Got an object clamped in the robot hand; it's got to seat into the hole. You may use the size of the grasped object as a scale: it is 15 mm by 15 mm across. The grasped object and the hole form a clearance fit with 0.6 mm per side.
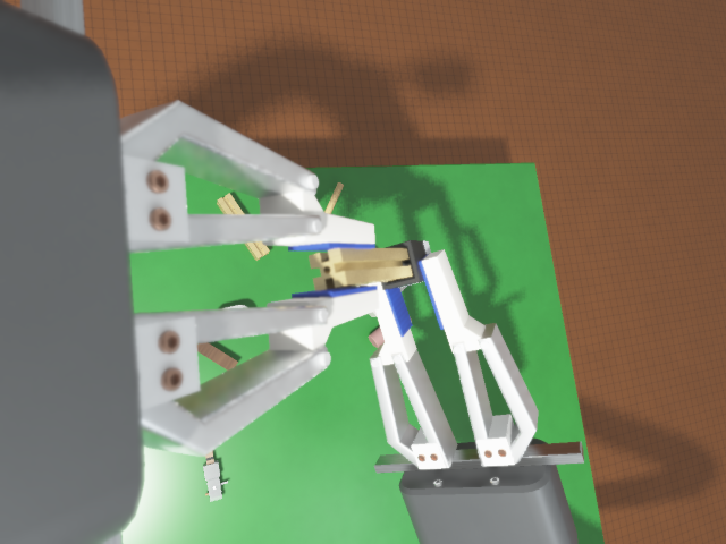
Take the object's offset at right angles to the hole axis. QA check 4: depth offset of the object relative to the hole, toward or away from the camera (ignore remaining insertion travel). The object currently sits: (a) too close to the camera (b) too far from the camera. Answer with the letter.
a
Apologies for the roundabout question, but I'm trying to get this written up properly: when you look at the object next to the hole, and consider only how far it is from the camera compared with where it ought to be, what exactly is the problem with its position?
It's too close to the camera
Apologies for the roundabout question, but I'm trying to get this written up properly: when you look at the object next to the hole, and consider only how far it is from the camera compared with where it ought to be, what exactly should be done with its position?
Move it farther from the camera
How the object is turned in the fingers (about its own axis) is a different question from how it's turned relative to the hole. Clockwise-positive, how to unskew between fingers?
+8°
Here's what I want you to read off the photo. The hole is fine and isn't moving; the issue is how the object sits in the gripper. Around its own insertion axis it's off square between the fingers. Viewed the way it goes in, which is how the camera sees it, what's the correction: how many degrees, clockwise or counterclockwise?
8 degrees clockwise
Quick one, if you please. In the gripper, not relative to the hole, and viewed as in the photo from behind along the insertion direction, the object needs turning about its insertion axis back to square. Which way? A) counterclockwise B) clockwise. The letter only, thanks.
B
